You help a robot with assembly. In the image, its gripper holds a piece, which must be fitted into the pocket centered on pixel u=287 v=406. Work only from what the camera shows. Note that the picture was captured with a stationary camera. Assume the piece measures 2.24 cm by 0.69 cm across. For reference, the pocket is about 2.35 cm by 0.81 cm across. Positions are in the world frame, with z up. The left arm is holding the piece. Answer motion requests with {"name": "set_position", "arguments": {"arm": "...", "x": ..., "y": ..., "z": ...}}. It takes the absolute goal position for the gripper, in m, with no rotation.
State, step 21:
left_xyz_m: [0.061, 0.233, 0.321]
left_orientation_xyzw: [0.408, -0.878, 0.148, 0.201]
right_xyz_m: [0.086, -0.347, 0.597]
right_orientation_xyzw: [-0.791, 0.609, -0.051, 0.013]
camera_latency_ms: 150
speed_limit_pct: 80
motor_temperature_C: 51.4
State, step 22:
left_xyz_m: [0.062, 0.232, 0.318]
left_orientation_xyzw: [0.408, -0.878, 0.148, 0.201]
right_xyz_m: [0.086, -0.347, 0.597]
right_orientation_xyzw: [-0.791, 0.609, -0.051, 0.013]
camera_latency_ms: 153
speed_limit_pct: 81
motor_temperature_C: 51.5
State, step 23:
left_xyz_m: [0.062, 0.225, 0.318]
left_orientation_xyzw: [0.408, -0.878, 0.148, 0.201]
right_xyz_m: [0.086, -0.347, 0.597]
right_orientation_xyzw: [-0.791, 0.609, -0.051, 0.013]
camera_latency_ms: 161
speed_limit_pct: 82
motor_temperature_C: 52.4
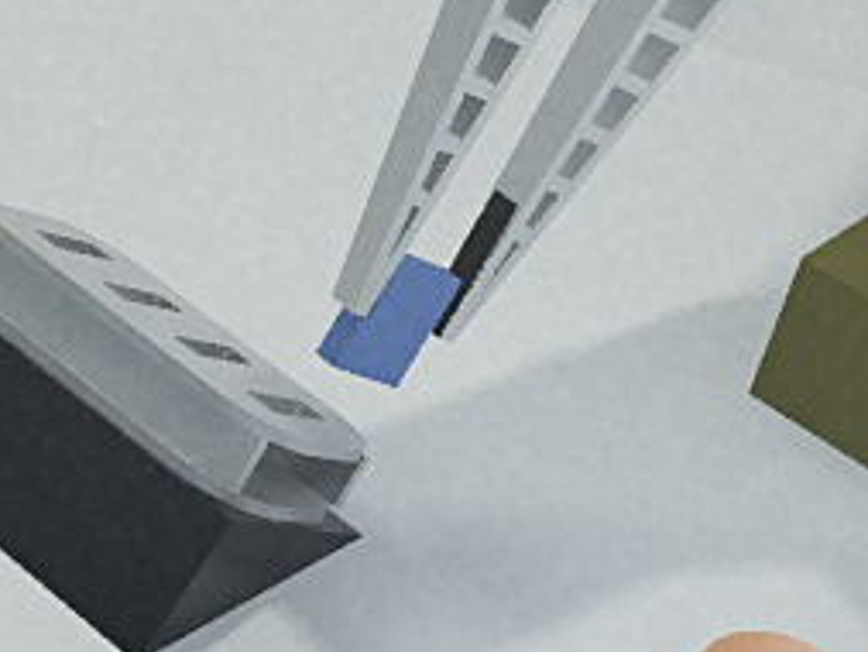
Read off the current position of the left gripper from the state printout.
[0.062, 0.225, 0.318]
